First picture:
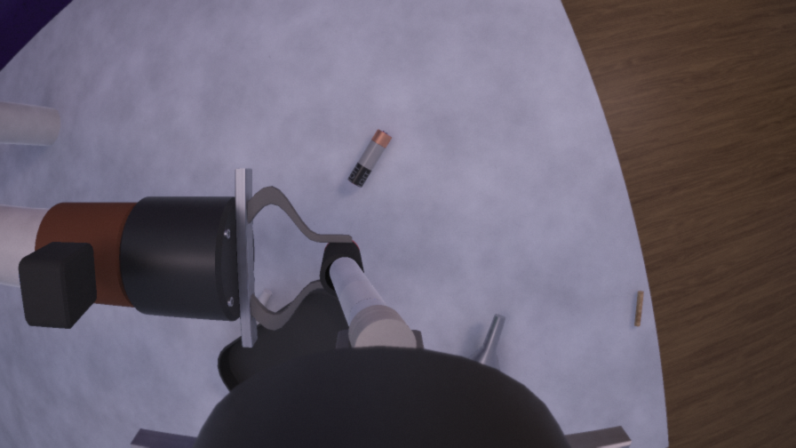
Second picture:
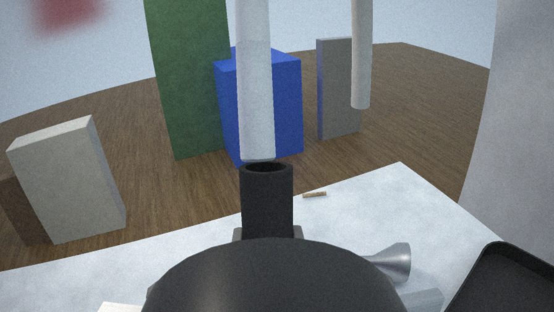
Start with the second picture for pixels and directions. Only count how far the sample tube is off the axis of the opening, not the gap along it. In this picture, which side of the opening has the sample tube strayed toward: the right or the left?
It has strayed toward the left.
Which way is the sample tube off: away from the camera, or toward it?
away
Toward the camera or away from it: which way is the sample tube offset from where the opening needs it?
Away
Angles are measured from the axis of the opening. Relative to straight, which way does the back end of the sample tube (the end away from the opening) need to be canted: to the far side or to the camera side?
Camera side
